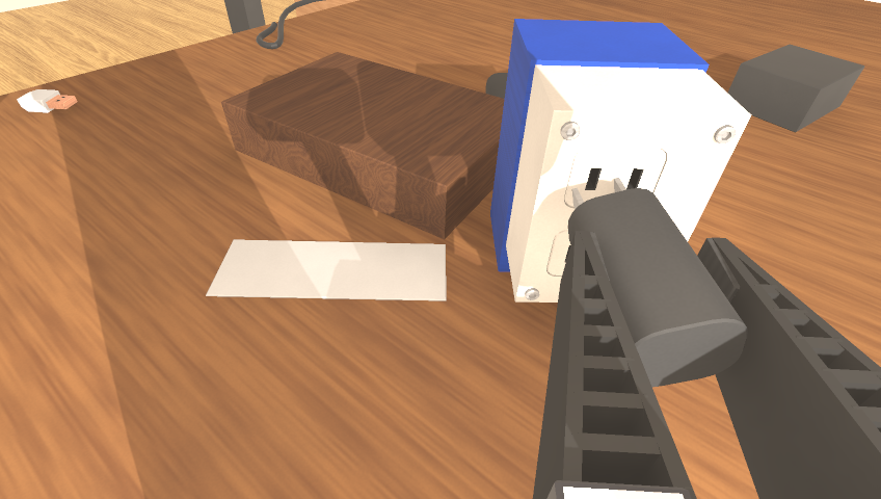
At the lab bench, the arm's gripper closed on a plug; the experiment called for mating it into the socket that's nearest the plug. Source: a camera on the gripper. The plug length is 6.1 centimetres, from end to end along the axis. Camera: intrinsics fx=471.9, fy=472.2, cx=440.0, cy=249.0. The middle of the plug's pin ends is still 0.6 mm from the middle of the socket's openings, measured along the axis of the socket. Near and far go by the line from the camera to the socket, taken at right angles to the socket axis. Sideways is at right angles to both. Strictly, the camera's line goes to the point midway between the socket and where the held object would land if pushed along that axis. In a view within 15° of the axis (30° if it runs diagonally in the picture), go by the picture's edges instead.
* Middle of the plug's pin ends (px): (595, 190)
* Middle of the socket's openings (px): (614, 179)
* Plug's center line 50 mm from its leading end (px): (662, 316)
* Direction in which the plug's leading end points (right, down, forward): [-0.07, -0.67, 0.74]
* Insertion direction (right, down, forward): [-0.01, -0.67, 0.74]
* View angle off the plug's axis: 40.7°
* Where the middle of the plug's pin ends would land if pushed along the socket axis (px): (594, 189)
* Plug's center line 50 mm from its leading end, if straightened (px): (650, 316)
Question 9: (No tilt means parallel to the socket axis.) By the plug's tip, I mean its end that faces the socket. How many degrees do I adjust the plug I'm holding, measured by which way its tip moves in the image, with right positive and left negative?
2.9°
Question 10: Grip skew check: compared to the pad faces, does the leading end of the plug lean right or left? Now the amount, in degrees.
Left, 6.3°
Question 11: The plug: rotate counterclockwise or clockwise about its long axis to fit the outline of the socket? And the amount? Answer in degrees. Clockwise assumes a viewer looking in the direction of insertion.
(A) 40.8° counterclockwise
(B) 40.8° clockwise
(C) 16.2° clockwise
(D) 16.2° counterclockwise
C
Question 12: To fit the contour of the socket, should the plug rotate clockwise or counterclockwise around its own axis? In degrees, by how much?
Clockwise, 16.2°
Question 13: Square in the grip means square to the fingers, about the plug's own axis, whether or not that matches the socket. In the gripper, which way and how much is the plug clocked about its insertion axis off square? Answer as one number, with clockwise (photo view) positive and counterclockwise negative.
-16.3°
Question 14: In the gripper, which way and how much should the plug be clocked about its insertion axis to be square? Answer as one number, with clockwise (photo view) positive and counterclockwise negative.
16.3°
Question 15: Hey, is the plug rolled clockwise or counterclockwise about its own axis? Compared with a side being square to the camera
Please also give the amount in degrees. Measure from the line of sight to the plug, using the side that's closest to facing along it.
Clockwise, 18.9°
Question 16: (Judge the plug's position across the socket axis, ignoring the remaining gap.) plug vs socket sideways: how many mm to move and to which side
6 mm, right
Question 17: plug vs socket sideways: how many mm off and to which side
6 mm, left
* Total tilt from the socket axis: 3.4°
